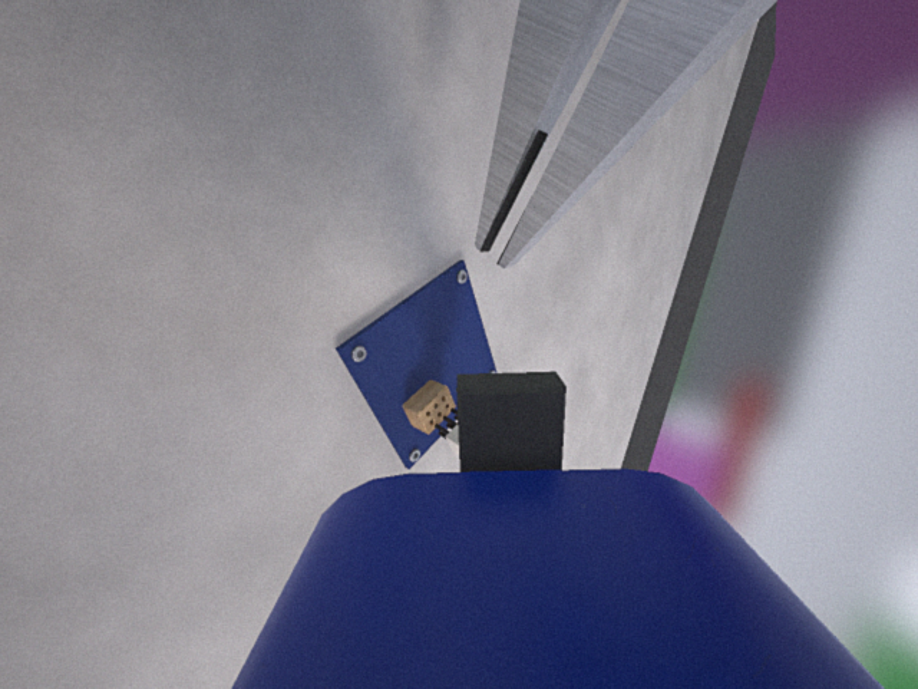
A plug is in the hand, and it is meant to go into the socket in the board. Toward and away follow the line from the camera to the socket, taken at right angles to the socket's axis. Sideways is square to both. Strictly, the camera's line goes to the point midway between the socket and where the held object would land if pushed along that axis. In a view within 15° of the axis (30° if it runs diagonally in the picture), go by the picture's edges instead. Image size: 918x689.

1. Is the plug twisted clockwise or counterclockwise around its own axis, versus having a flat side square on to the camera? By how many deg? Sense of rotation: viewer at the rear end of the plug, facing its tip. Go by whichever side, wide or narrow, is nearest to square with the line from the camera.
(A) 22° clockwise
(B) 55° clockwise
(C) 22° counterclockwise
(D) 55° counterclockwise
A
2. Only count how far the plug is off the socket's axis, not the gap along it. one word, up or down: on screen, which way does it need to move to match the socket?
up
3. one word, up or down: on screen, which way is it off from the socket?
down
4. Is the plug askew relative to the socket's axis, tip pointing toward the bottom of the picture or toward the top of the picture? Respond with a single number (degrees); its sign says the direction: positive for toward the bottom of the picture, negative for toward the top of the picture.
-4
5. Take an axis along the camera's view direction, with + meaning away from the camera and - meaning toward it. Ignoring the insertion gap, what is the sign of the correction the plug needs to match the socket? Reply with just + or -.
-
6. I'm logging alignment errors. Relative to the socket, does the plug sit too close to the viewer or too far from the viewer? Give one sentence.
It sits too far from the viewer.
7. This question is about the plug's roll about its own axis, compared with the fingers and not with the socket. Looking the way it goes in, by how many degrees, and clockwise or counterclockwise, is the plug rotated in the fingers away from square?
It's rotated 25° counterclockwise away from square.
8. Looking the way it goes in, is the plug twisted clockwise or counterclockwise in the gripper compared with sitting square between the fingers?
It's twisted counterclockwise in the gripper.
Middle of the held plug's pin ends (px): x=445, y=421
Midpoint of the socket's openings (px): x=438, y=410
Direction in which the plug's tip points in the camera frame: [-0.69, -0.29, 0.66]
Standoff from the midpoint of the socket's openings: 2.6 mm
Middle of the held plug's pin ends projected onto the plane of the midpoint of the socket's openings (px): x=441, y=419
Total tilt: 4°
